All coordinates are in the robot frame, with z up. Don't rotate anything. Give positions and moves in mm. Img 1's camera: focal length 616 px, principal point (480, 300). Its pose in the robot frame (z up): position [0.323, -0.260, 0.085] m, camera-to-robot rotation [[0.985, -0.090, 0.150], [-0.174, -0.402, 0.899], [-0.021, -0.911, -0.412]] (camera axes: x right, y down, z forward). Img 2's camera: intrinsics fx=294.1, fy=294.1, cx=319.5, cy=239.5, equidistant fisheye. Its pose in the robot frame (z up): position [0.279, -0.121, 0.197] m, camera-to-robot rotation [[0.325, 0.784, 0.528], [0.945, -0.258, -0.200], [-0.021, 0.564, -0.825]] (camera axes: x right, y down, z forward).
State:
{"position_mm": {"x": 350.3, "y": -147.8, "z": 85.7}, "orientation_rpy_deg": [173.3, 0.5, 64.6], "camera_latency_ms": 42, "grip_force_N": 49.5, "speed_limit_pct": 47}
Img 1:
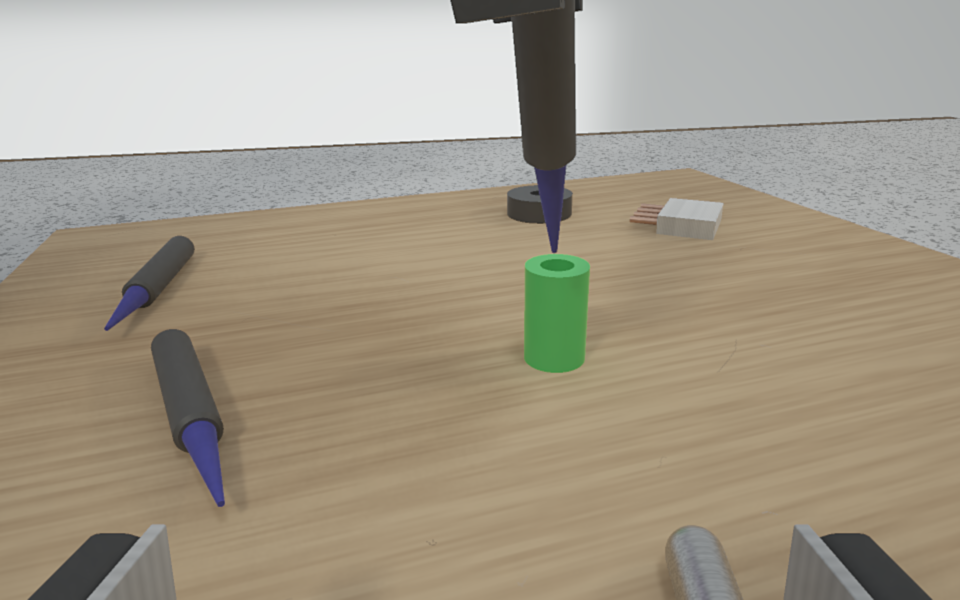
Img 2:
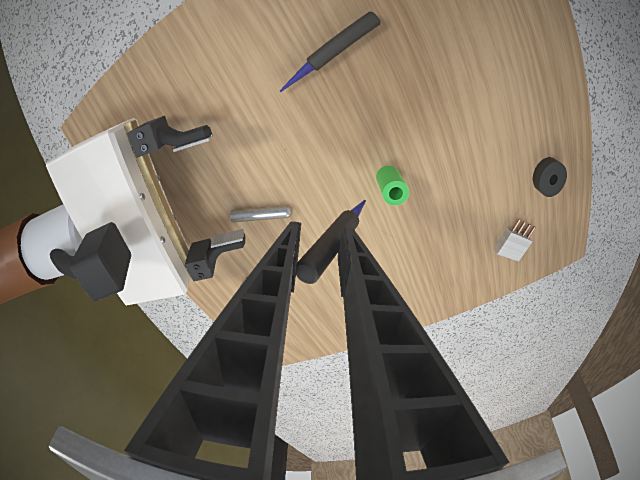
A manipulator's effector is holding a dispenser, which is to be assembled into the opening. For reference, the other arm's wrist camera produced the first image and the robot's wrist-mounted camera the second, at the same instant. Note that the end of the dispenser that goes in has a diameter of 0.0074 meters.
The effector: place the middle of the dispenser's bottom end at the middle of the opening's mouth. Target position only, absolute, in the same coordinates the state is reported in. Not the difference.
{"x": 357.7, "y": -126.6, "z": 73.5}
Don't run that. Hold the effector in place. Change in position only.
{"x": 0.0, "y": 0.0, "z": 0.0}
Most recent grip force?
49.5 N
